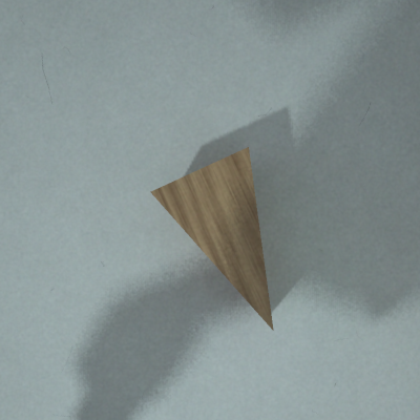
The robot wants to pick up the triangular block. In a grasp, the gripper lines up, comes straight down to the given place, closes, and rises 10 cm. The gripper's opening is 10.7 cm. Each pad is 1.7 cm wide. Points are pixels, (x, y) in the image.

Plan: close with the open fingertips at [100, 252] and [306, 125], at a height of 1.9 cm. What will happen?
It's held firmly, and lifts cleanly.
